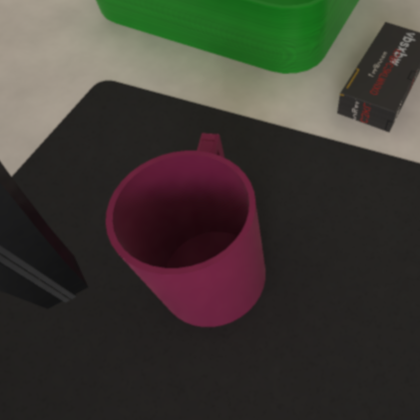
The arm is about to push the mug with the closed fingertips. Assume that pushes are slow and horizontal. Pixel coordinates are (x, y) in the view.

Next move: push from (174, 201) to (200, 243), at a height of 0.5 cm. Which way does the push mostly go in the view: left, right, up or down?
down

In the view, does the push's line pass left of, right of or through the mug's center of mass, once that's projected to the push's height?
Through it

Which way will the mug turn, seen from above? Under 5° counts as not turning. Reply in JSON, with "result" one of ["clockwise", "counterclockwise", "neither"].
{"result": "neither"}
